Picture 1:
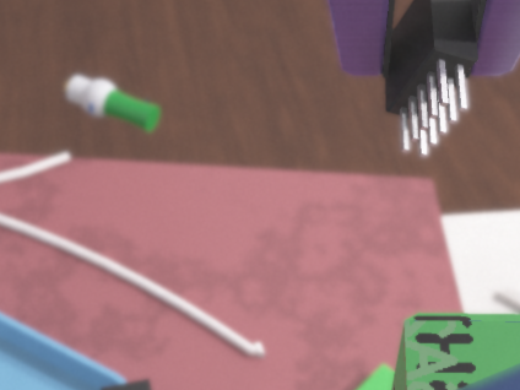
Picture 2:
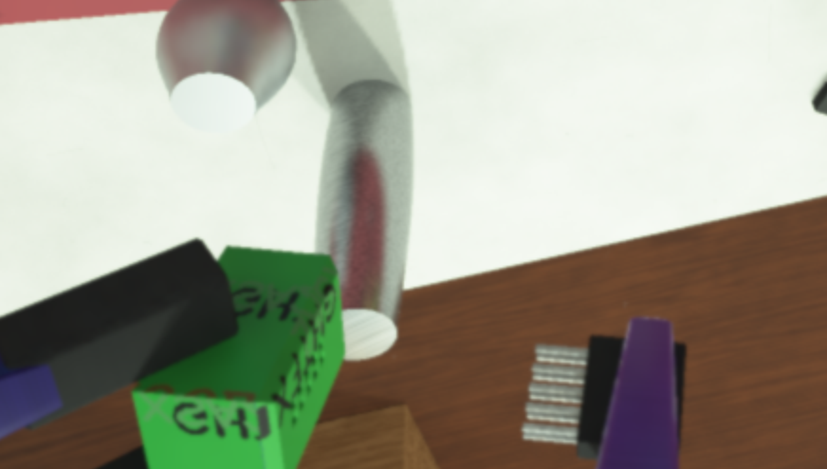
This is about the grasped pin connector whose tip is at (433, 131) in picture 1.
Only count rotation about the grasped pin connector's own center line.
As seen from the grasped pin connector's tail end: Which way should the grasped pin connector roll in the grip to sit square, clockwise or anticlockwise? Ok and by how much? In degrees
Clockwise, 22 deg
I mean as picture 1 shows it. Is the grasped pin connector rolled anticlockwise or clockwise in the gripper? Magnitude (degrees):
Clockwise, 22 deg
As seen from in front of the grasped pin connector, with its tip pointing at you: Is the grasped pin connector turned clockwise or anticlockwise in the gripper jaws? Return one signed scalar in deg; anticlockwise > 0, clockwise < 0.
-22
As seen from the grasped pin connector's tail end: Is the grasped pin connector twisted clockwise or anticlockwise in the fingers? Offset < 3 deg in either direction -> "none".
Anticlockwise
